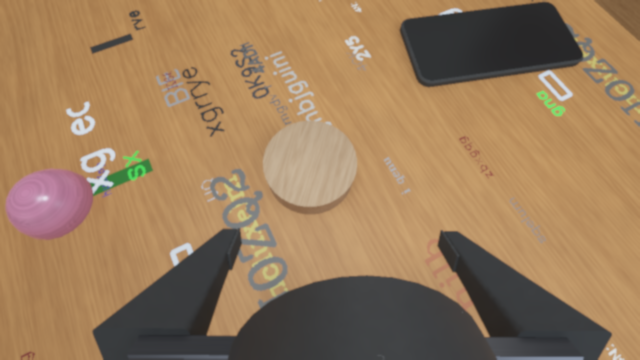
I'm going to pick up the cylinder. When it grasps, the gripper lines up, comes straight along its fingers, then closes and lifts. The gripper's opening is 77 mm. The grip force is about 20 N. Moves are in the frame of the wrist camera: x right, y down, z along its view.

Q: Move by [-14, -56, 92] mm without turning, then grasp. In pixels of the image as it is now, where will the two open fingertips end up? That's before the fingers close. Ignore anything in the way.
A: [254, 129] and [367, 131]

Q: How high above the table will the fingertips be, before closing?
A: 32 mm

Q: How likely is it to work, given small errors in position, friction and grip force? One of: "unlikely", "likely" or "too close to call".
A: unlikely

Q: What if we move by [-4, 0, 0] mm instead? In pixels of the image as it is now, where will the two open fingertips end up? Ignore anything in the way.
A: [231, 235] and [428, 237]

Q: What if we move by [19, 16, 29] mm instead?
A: [295, 258] and [454, 260]

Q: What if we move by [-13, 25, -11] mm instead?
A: [198, 312] and [414, 314]
